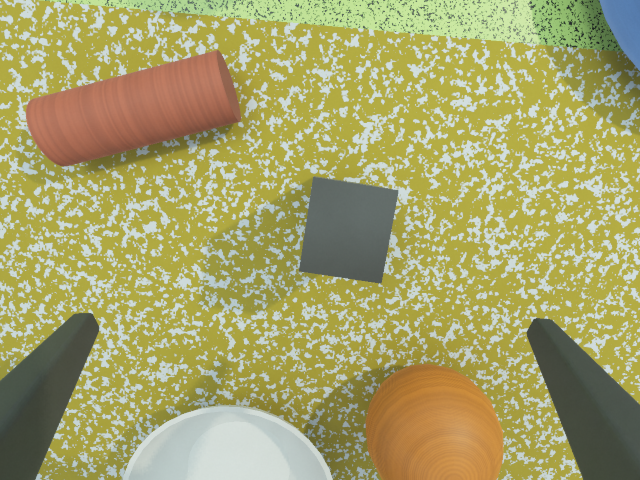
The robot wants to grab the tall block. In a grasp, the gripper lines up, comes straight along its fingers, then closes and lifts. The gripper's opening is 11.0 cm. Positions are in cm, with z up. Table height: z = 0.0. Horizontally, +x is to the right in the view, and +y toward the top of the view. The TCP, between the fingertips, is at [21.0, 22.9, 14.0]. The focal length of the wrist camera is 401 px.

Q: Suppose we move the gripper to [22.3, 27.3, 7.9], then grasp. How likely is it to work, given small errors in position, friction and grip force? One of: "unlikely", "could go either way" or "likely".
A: unlikely
